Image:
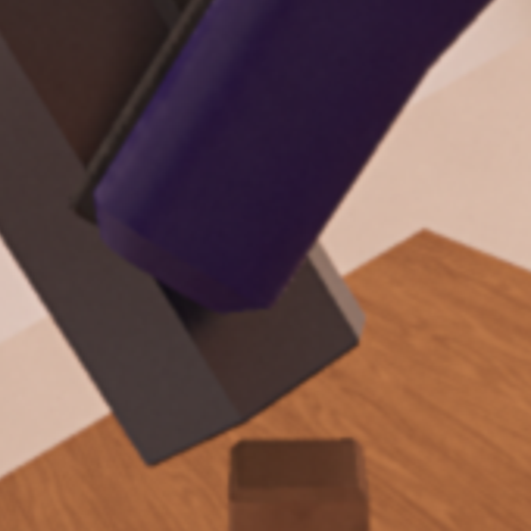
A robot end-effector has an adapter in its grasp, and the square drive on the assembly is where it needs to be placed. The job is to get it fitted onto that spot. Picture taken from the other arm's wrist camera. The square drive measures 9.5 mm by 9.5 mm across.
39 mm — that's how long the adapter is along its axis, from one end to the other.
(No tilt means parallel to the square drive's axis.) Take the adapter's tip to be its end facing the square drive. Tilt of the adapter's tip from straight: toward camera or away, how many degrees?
Toward, 14°

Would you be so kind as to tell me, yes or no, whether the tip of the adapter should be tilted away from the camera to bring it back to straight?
Yes

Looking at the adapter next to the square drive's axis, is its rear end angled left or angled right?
Left

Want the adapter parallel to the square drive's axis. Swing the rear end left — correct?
No

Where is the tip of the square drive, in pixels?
[297, 462]

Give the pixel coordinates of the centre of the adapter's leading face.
[261, 393]

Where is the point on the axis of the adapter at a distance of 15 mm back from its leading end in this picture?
[142, 203]

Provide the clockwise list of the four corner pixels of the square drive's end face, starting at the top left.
[239, 439], [353, 437], [359, 486], [237, 488]

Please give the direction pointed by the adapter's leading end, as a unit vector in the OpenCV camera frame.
[0.53, 0.84, 0.12]

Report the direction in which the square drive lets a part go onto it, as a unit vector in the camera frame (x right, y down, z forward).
[0.02, 0.92, 0.38]

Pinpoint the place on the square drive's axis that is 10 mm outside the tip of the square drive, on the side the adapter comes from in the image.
[295, 325]

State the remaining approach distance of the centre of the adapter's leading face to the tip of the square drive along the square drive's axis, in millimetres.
5.1 mm

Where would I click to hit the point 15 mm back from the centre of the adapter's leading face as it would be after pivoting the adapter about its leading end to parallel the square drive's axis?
[256, 176]

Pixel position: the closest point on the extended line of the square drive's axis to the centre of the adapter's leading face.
[296, 394]

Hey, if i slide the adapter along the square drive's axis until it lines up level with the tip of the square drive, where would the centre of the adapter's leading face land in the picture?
[262, 461]
